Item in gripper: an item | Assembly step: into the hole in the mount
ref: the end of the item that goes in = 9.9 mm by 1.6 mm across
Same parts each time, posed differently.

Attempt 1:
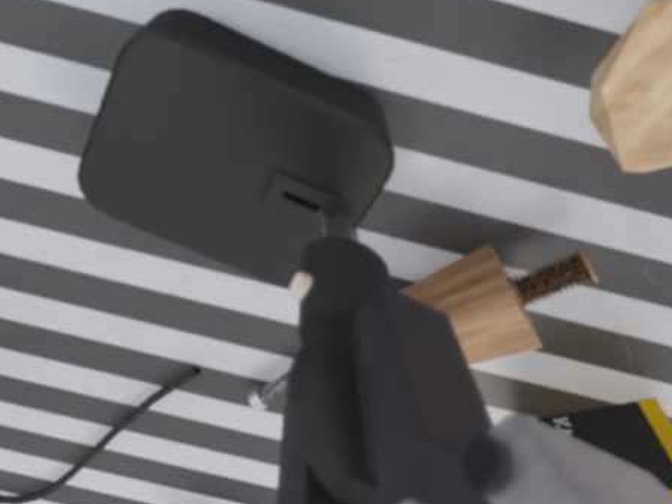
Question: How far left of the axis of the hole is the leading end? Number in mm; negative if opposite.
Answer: -10
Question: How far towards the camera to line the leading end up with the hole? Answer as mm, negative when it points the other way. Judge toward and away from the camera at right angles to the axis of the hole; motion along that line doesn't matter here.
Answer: +5
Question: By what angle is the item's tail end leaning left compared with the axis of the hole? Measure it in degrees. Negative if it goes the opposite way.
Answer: -1
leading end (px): [340, 224]
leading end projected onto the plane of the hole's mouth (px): [340, 221]

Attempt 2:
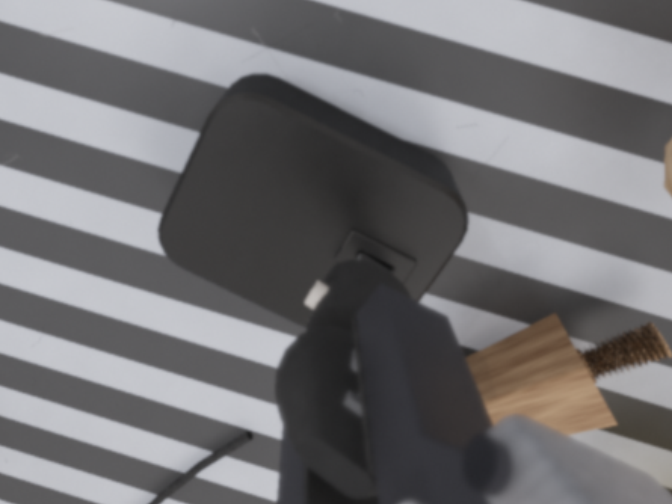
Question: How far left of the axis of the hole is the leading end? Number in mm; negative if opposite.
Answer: 0
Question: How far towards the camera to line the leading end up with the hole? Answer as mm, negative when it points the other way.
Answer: 0
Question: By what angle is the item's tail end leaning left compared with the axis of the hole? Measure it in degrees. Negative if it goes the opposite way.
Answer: +7
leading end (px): [375, 265]
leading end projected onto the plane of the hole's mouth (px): [375, 262]

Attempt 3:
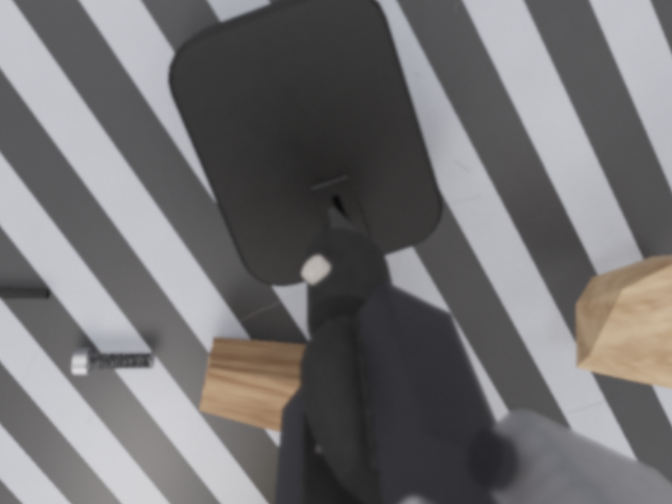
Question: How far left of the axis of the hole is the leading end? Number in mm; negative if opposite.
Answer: 0
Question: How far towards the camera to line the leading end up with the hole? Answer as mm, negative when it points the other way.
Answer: 0
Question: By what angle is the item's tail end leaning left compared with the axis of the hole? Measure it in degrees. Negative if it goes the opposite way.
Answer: +5
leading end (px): [343, 219]
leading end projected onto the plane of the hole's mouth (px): [341, 214]

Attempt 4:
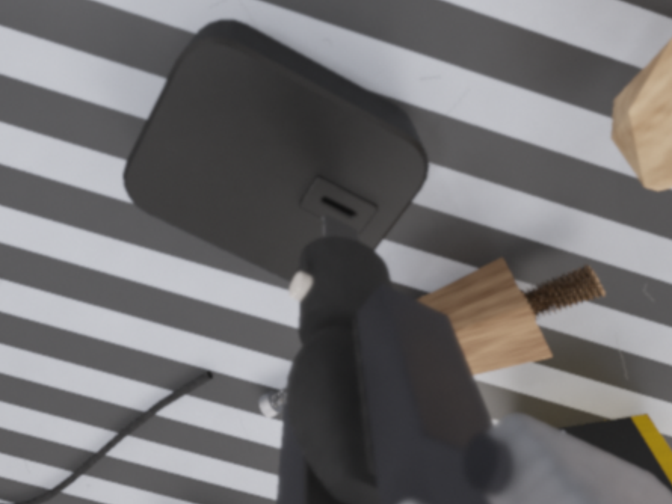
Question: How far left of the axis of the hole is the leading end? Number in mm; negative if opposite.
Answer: 0
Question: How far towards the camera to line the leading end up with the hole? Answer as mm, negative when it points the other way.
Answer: 0
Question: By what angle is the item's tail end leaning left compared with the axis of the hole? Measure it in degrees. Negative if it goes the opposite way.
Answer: 0
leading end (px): [340, 224]
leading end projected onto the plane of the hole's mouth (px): [338, 207]

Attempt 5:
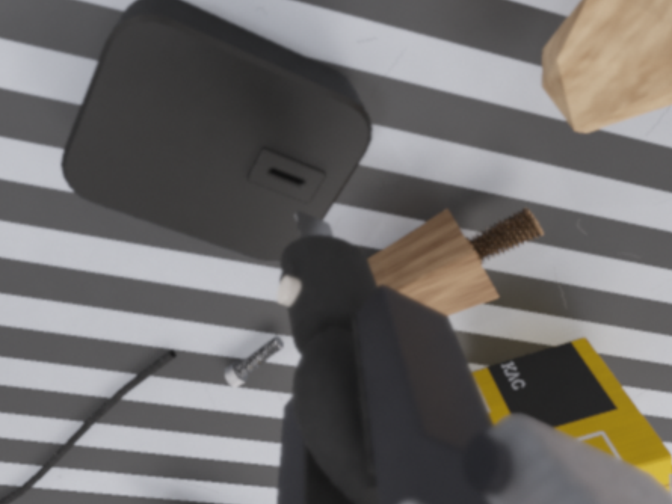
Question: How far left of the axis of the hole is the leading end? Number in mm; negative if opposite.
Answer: -4
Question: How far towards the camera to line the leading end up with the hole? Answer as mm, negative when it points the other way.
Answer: +6
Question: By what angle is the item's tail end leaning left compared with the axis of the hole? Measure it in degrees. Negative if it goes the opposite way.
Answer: -1
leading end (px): [312, 219]
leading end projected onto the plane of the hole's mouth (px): [306, 193]

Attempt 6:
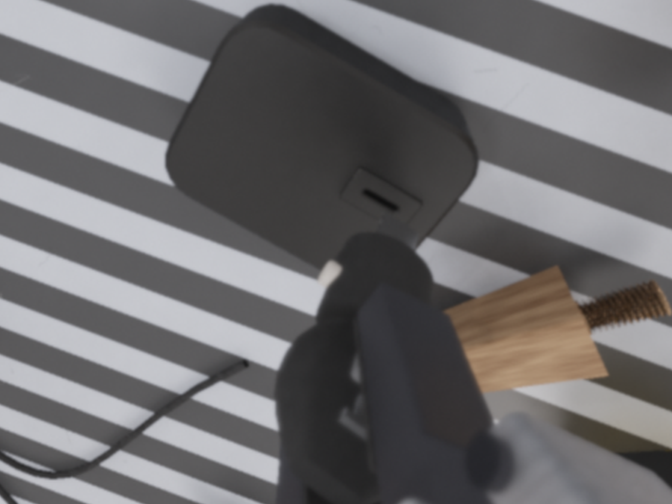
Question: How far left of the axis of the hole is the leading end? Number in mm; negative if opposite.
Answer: -5
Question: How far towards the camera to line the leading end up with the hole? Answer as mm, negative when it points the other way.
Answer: +3
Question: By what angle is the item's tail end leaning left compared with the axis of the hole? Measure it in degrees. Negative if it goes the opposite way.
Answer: +11
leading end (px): [400, 224]
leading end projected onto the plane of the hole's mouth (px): [399, 210]

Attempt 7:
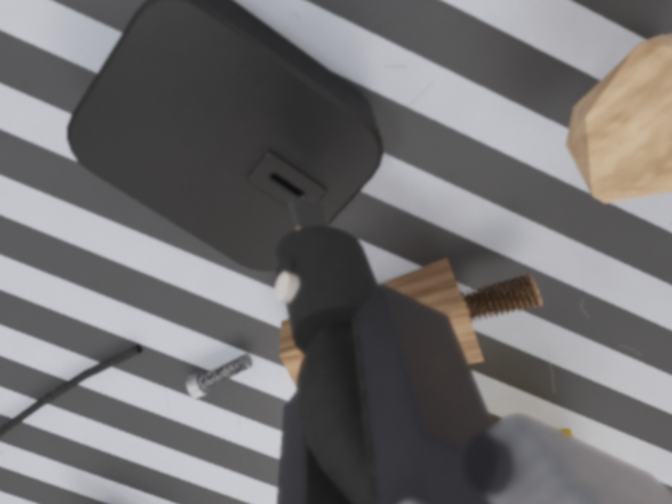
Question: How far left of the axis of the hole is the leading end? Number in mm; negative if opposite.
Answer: -5
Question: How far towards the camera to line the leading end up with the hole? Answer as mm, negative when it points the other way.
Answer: 0
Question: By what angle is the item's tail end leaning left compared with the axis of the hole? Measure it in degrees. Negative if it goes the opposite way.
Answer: -11
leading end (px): [305, 202]
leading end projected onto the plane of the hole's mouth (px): [305, 188]

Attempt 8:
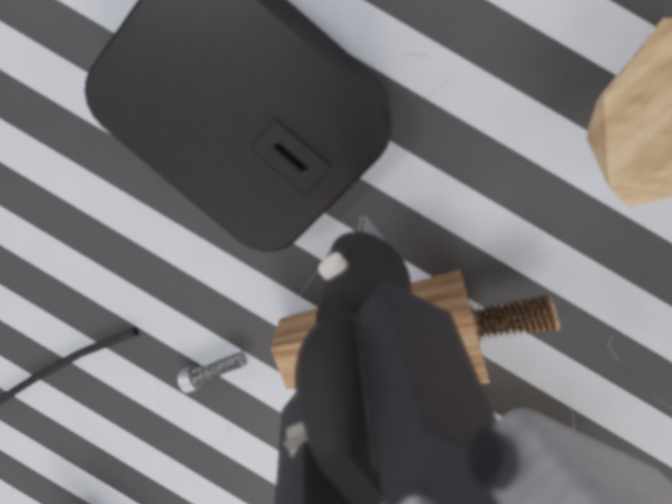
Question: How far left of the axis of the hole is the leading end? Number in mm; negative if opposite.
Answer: -24
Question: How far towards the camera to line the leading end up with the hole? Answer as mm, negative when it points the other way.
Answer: +13
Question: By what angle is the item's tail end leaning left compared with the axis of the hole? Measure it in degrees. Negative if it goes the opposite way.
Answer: +1
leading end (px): [373, 229]
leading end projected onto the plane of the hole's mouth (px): [373, 225]
